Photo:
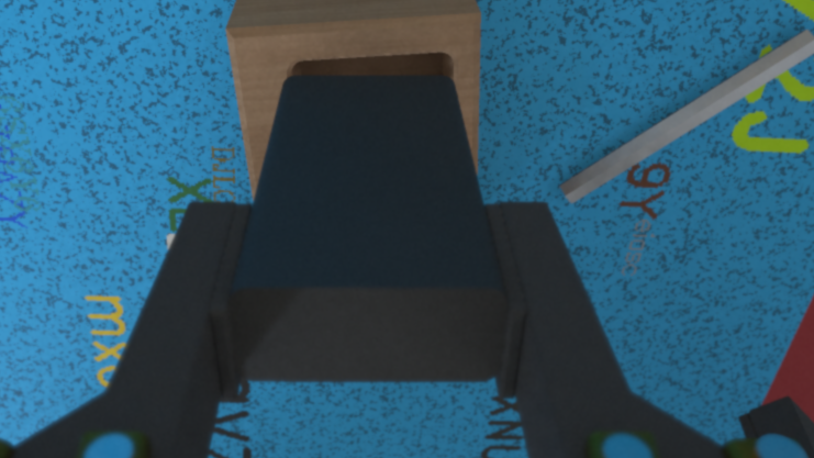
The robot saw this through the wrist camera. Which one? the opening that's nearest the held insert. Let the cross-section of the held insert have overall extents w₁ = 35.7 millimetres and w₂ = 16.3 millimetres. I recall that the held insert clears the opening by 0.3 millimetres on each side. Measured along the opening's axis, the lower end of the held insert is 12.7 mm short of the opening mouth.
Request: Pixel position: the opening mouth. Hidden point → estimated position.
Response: [373, 92]
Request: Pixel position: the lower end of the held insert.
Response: [368, 111]
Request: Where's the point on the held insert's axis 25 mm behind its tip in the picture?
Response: [368, 171]
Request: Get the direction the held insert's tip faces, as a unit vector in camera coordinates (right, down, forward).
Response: [0.00, -0.49, 0.87]
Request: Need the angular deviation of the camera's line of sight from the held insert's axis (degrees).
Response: 26
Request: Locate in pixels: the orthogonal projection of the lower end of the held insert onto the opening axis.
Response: [375, 119]
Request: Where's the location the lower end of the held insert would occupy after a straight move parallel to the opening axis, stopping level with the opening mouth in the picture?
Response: [367, 85]
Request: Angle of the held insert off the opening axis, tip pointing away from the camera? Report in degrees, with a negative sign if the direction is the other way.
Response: 1
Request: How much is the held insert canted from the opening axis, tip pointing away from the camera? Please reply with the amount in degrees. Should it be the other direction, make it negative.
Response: 1
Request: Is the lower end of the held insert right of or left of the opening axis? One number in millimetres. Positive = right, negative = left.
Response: -1.4
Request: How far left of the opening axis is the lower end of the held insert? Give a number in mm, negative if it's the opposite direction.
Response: 1.4
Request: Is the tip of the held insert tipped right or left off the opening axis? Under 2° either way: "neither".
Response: neither
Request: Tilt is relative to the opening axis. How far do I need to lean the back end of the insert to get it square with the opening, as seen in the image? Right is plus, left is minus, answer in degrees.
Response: 2°
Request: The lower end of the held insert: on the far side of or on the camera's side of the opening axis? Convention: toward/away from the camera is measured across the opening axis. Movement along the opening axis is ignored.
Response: Camera's side
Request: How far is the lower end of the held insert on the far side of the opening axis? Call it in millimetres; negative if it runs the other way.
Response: -2.0
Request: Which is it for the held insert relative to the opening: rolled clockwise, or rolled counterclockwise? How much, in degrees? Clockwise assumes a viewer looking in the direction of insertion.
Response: 3° clockwise
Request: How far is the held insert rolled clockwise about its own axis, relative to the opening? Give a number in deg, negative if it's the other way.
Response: 3
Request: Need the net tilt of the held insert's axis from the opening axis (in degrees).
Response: 2
